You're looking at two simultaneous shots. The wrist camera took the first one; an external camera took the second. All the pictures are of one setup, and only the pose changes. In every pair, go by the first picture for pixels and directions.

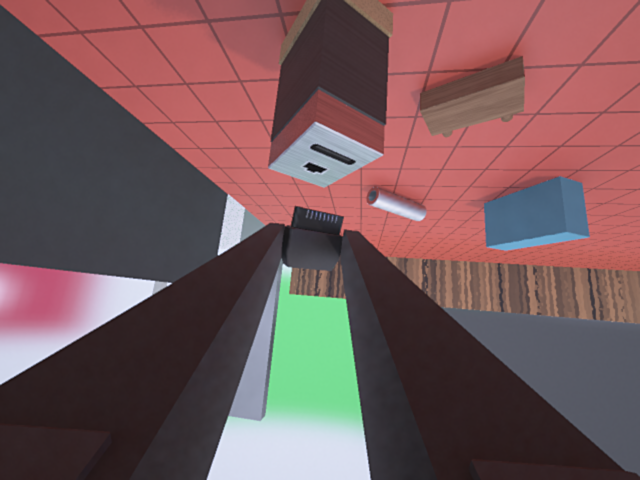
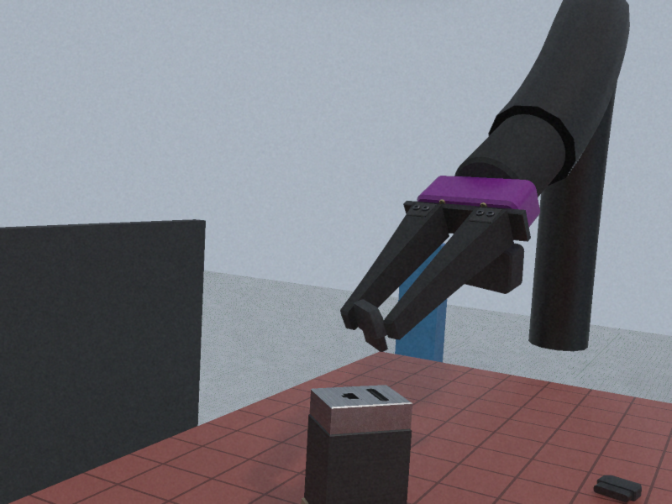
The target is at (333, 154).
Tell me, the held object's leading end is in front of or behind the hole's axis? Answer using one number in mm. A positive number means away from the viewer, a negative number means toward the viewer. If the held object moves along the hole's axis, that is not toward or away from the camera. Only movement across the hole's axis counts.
-1.9
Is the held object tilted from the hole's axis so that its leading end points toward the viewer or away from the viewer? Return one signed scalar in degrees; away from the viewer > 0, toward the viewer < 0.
-20
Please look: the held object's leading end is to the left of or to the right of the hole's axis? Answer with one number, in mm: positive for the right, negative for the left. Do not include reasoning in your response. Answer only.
-4.1
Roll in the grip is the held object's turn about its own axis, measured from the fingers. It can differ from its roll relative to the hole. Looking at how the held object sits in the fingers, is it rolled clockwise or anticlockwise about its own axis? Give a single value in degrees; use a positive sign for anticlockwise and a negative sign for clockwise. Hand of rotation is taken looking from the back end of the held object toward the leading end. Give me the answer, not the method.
-28
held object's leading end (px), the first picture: (320, 211)
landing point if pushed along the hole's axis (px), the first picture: (325, 152)
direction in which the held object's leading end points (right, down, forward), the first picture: [0.22, -0.97, -0.12]

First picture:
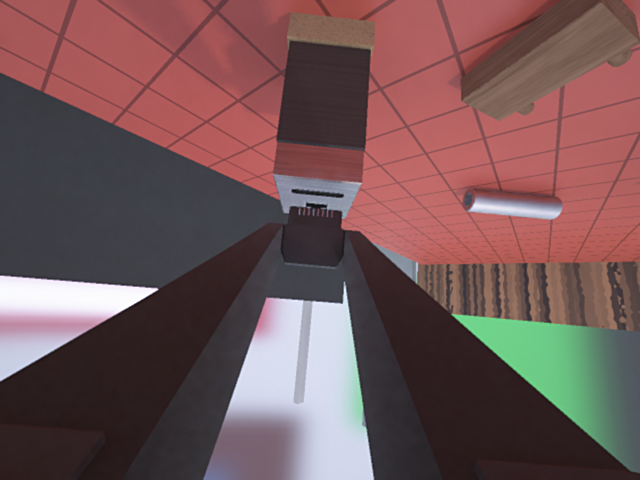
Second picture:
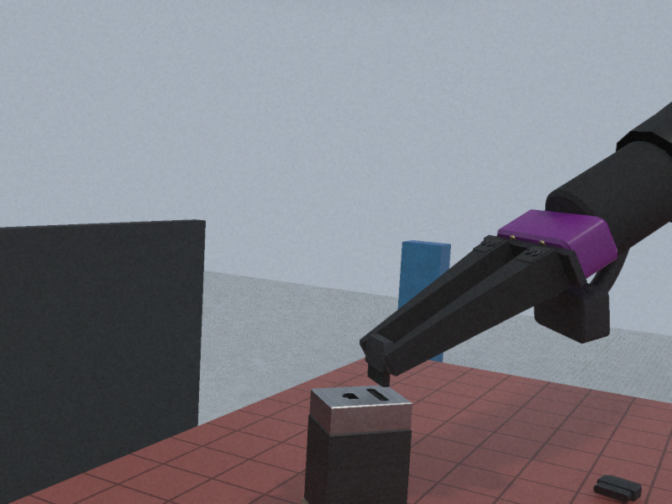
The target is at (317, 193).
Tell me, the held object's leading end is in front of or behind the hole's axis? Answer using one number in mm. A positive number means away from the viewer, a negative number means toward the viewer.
0.0
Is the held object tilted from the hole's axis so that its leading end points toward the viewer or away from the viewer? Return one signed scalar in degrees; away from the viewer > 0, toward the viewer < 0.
0
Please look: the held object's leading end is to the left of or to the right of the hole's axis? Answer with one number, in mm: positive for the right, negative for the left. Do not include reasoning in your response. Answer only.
0.0
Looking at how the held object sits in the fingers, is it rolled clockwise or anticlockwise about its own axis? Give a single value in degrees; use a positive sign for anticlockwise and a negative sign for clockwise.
0
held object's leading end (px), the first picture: (316, 209)
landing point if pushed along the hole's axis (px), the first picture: (317, 193)
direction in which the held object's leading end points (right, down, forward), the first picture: [0.09, -0.97, 0.22]

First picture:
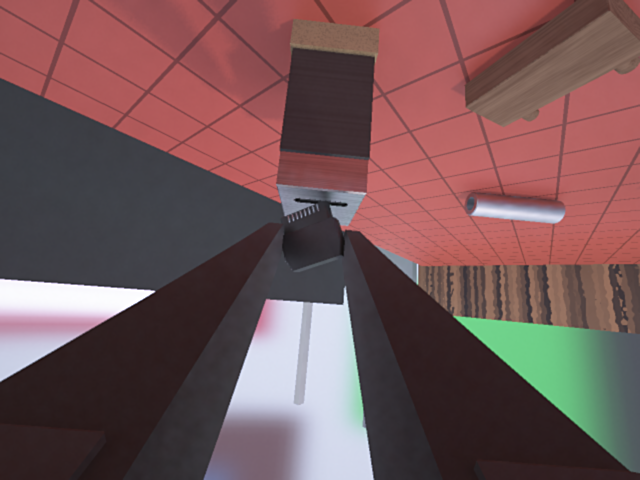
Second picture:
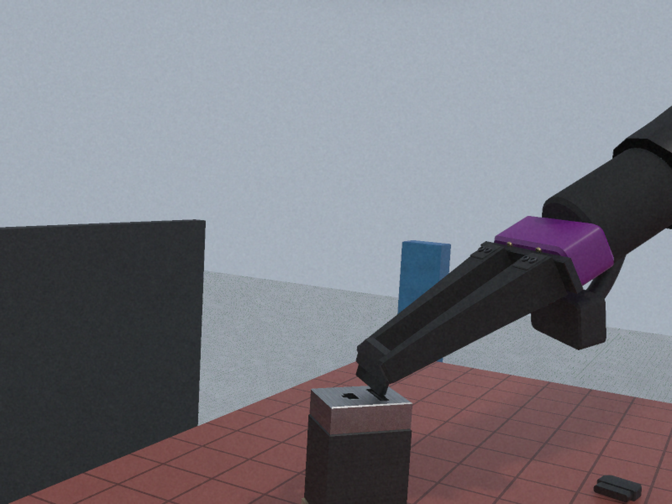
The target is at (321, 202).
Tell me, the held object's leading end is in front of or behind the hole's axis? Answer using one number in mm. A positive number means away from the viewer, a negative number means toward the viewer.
1.9
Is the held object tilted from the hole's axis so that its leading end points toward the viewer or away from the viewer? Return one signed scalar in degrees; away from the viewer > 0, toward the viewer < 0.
5
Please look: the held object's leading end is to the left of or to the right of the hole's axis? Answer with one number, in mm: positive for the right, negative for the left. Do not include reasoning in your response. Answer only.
-7.8
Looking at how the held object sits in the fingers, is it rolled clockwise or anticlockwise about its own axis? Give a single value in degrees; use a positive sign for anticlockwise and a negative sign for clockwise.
24
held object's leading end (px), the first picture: (304, 210)
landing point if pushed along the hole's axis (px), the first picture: (305, 202)
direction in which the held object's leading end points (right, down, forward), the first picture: [-0.25, -0.93, 0.27]

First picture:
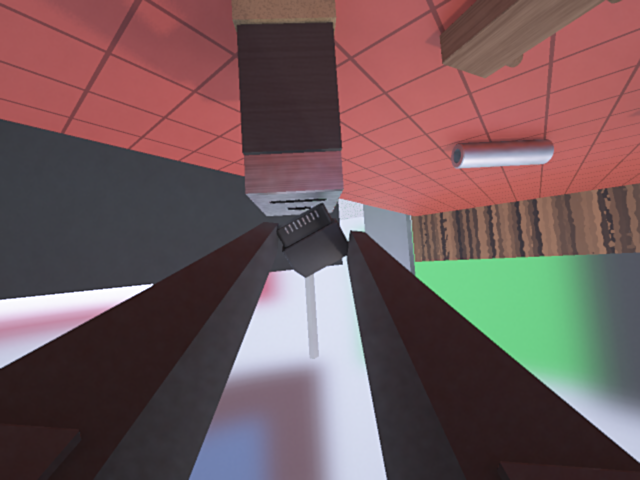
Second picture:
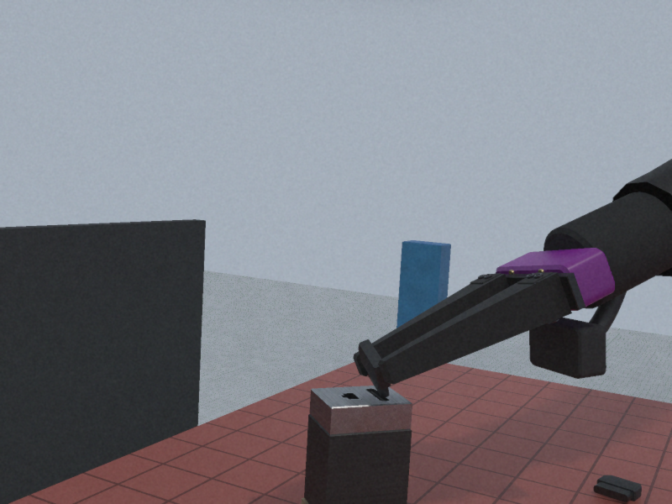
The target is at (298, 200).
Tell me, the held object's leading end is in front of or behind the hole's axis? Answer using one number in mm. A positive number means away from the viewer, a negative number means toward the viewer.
0.1
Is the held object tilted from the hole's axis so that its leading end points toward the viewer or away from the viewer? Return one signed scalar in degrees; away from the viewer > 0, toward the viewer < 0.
-25
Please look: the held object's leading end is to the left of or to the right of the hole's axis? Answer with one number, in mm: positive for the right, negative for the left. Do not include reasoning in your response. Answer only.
-0.1
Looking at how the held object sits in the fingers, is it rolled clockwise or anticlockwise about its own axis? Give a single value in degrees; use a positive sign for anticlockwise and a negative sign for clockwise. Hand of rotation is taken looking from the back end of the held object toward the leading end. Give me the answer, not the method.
-11
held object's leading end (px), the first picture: (298, 216)
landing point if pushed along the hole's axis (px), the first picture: (297, 201)
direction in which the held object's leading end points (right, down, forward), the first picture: [-0.46, -0.82, -0.35]

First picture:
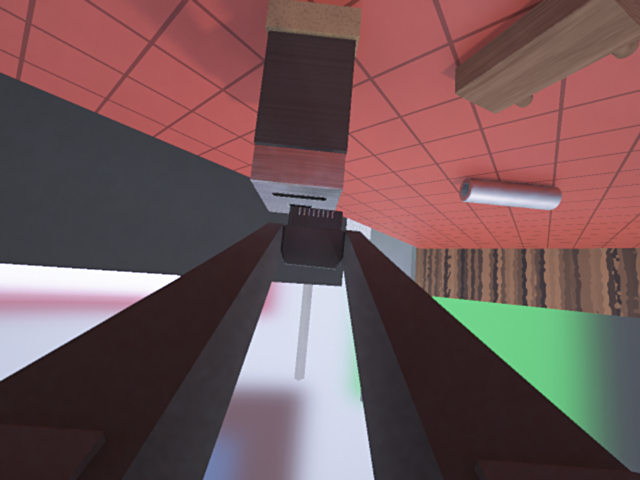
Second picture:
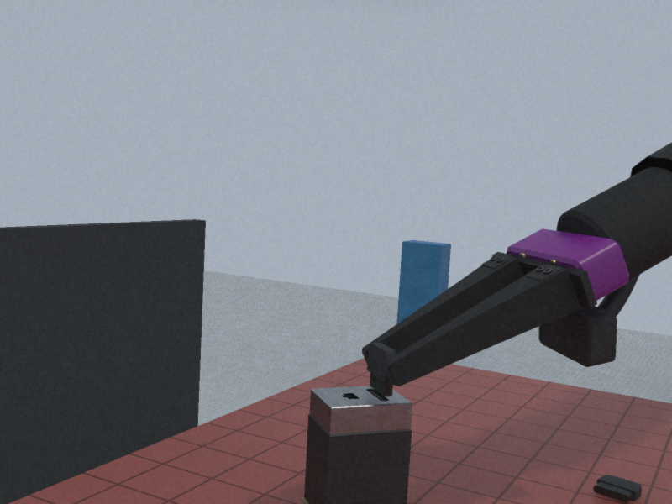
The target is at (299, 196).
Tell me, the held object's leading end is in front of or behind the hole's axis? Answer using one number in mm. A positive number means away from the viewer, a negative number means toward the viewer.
1.5
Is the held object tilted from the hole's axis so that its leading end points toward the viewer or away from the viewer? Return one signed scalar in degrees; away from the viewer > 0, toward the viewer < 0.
0
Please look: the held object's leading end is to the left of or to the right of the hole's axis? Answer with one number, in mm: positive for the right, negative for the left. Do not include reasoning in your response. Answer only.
8.9
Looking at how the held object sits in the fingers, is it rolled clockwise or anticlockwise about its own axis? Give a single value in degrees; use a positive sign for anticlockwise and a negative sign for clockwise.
0
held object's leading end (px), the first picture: (316, 209)
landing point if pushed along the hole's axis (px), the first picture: (317, 199)
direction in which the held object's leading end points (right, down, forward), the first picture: [0.10, -0.98, 0.14]
